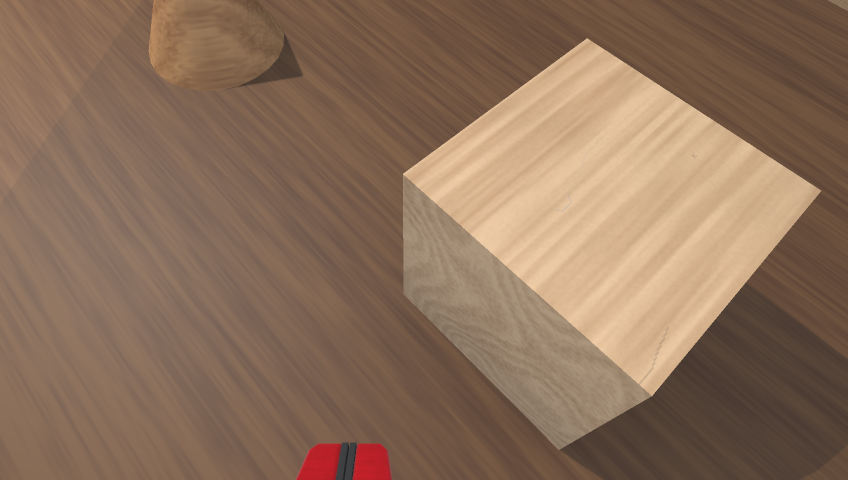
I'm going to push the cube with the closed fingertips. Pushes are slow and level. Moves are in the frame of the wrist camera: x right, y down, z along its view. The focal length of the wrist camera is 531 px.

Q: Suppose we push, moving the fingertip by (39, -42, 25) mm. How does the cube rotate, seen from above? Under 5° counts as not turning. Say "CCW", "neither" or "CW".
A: CW
